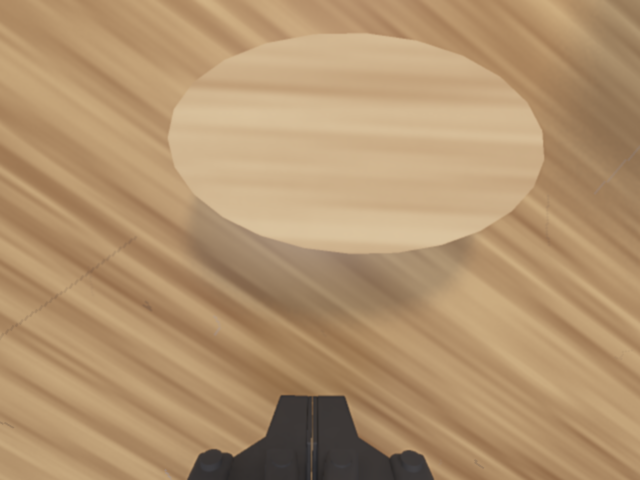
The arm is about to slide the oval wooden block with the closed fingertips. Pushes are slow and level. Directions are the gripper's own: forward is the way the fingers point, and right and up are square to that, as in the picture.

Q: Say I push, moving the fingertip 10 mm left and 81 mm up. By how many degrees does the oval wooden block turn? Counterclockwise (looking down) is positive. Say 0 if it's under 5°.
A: -22
